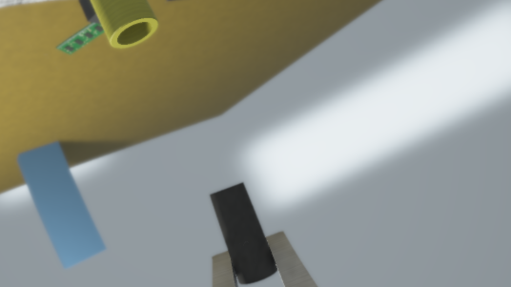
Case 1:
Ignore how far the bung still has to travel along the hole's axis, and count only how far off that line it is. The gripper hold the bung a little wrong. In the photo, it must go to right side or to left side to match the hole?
Left side
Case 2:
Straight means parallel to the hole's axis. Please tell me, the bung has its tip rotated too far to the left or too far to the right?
Too far to the right.
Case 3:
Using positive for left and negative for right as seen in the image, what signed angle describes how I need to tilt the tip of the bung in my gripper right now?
6°
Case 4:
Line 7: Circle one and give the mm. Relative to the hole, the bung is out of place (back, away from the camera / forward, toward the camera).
Back, away from the camera, 1 mm
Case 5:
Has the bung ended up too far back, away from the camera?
Yes
